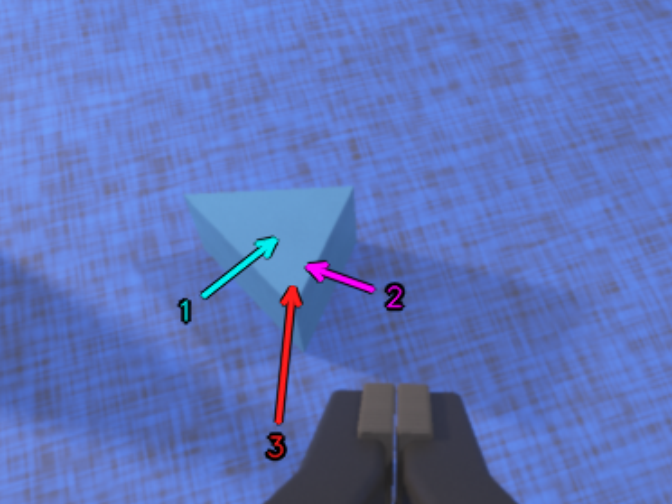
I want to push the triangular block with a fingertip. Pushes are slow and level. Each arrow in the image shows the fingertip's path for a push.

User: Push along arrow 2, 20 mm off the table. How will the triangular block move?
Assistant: It slides along with almost no turn.

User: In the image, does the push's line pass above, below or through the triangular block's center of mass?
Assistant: Through it

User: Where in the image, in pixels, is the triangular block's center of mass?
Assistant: [282, 254]

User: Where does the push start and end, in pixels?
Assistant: From [371, 289] to [309, 267]
